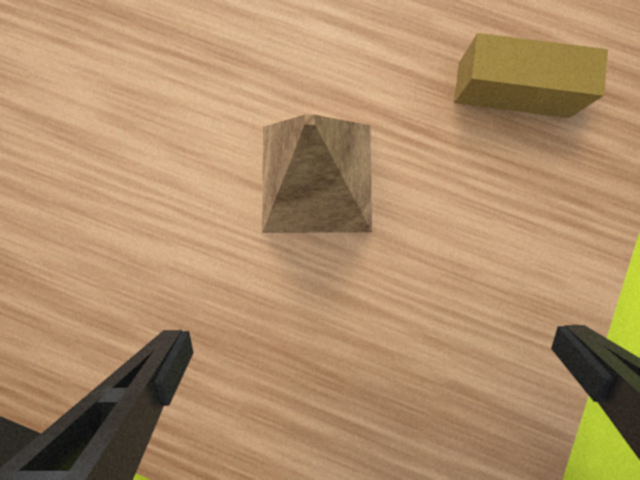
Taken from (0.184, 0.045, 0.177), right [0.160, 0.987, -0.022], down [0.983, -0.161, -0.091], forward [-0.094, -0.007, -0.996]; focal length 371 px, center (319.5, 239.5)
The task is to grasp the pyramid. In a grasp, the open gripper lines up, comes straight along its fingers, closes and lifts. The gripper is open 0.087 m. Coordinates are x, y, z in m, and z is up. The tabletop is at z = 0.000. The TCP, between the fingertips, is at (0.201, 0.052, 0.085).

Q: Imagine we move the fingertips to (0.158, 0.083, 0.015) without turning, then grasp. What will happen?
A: A finger hits the pyramid on the way in.

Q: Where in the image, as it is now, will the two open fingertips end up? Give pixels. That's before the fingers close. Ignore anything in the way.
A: (306, 202) and (504, 198)

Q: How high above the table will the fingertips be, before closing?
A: 0.015 m
